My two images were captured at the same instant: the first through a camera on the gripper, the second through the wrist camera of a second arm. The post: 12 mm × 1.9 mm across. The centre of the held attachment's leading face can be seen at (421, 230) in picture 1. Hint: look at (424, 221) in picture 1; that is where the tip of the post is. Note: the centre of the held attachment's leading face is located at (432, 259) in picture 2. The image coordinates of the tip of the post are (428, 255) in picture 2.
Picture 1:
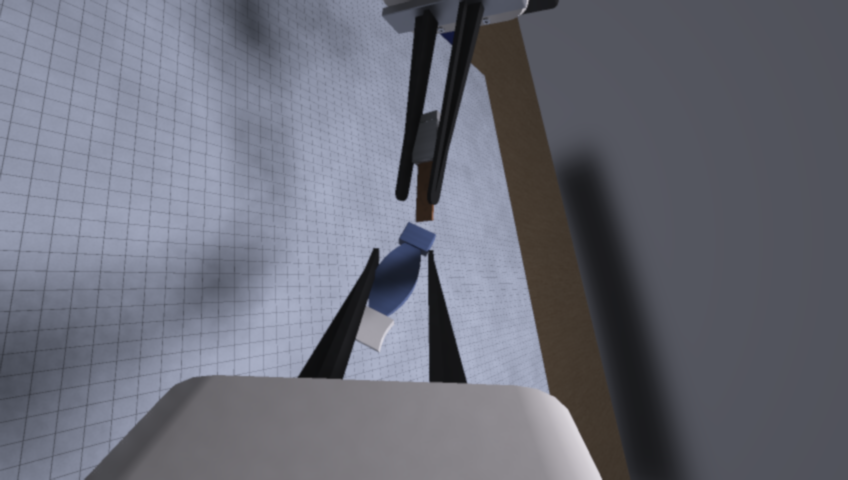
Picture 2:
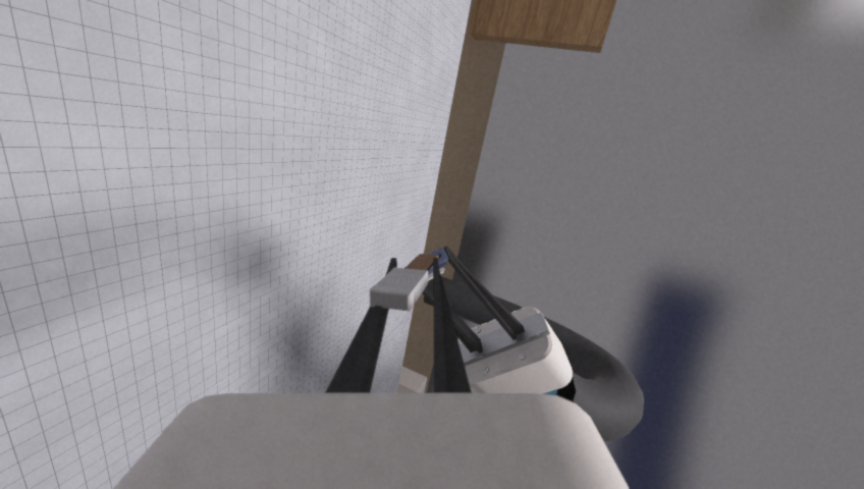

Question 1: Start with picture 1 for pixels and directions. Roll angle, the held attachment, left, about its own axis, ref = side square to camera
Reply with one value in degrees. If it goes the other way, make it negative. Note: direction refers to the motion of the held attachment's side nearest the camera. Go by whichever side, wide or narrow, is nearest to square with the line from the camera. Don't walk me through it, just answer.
9
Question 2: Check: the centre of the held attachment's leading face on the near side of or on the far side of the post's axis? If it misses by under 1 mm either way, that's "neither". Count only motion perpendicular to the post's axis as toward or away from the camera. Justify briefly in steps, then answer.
Picture 1: leading end at (421, 230), post at (424, 221)
Picture 2: leading end at (432, 259), post at (428, 255)
Let g be the gap along the axis, d the offset away from picture 1's camera, and s the offset to the right in picture 1
s ≈ -1.3 mm
In picture 1 it looks 5.9 mm out along the axis: 0.97 g + 0.25 d = 5.9
In picture 2 it looks 3.2 mm across the axis (right is positive): -0.93 d + 0.36 s = 3.2
Solving: g = 7.1 mm, d = -3.9 mm
Answer: near side
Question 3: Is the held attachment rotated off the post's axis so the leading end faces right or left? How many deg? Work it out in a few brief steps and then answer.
Leading end at (421, 230)
50 mm back along its center line: (382, 303)
If it were straight, that would be at (418, 315)
The difference has a component of 35.6 px left
At about 1.78 px/mm, that's 35.6 / 1.78 = 20.0 mm
Its tail end leans asin(20.0 / 50) = 24° that way, so its leading end points right
Answer: right, 24 degrees
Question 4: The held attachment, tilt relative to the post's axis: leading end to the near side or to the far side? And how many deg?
far side, 16 degrees
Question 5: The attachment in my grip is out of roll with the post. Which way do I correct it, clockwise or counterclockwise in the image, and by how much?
Counterclockwise, by 31°.
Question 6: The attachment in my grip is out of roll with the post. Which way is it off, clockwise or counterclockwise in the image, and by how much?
Clockwise, by 31°.
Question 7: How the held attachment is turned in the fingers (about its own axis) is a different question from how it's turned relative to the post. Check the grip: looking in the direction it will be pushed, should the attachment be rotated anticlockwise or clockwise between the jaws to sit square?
It should be rotated anticlockwise between the jaws.
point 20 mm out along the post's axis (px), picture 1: (423, 252)
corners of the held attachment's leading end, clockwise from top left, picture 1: (408, 221), (436, 234), (434, 240), (407, 227)
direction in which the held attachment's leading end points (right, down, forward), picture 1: [0.43, -0.80, 0.41]
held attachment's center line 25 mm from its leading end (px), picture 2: (431, 264)
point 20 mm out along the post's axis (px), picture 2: (435, 248)
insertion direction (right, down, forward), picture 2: [-0.22, 0.22, -0.95]
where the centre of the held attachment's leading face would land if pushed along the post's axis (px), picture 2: (430, 262)
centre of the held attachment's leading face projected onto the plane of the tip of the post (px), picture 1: (422, 219)
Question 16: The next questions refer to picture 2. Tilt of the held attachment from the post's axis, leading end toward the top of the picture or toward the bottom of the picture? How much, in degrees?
up, 24 degrees
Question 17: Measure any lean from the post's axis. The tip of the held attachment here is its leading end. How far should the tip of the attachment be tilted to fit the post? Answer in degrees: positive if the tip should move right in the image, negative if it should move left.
-13°
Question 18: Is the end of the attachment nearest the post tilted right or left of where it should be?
right
